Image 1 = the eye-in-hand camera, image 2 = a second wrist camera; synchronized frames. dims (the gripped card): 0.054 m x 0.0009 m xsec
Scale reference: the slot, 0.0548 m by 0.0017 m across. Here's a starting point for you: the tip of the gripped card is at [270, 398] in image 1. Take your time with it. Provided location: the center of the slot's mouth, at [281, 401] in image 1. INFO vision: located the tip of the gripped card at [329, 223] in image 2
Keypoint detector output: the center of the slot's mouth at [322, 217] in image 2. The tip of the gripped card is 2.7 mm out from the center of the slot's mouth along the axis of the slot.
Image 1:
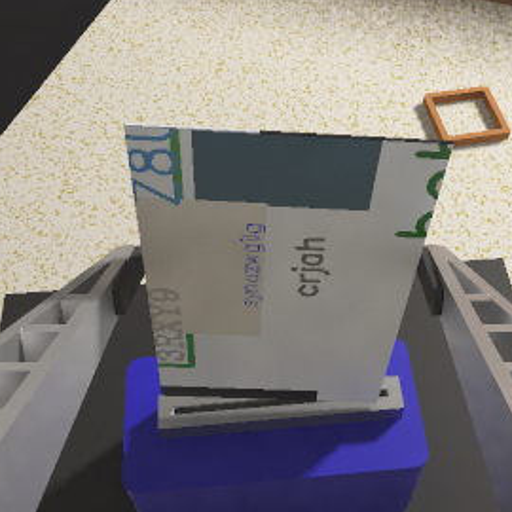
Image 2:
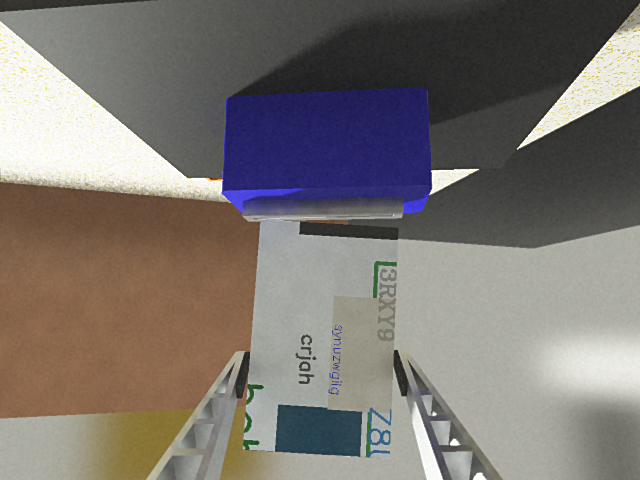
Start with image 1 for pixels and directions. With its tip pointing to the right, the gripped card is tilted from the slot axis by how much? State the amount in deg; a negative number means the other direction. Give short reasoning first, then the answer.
Tip at [270, 398]
50 mm back along its center line: [280, 272]
If it were straight, that would be at [265, 286]
The difference has a component of 15.2 px to the right
At about 5.03 px/mm, that's 15.2 / 5.03 = 3.0 mm
Its rear end leans asin(3.0 / 50) = 3° that way, so its tip points to the left
=> -3

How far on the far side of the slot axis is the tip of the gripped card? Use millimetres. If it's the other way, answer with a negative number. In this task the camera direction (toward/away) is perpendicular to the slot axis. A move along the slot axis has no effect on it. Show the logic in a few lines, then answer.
Image 1: tip at [270, 398], slot at [281, 401]
Image 2: tip at [329, 223], slot at [322, 217]
Let g be the gap along the axis, d the offset away from image 1's camera, and s the offset to the right in image 1
s ≈ -2.7 mm
In image 1 it looks 0.9 mm out along the axis: 0.43 g + 0.9 d + 0.01 s = 0.9
In image 2 it looks 2.5 mm out along the axis: 0.97 g + 0.25 d + 0.01 s = 2.5
Solving: g = 2.7 mm, d = -0.2 mm
=> -0.2

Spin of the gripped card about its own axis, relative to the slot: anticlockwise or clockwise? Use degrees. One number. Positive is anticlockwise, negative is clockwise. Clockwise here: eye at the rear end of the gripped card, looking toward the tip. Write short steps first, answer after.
Across its tip, its midline runs from [168, 394] to [371, 401]
Matched to the slot, that would run from [167, 403] to [370, 392]
So it's rolled about 6° clockwise
=> -6

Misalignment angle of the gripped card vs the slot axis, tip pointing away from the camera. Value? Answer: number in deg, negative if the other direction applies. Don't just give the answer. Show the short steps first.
If it were straight, the gripped card would be seen about 26° from end-on
It's seen about 30° from end-on
Its rear end leans 30 - 26 = 4° further from the camera, so its tip points nearer to the camera
=> -4

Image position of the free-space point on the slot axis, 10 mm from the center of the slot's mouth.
[281, 383]

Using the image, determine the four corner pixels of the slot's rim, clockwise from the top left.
[176, 407], [383, 390], [384, 395], [176, 413]

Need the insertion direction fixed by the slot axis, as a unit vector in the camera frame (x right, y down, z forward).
[-0.02, 0.59, 0.81]

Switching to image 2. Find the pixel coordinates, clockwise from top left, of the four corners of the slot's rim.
[255, 218], [391, 214], [390, 216], [256, 219]

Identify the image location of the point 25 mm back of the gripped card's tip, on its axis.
[325, 287]

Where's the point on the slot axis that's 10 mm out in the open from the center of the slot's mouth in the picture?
[322, 241]

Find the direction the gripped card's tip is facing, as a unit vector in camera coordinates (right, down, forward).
[0.06, -0.99, 0.12]

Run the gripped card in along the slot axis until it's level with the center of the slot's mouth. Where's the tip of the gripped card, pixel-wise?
[329, 216]

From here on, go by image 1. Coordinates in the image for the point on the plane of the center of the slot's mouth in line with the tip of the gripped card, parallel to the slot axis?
[270, 402]

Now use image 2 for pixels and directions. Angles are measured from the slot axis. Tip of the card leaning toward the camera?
Yes
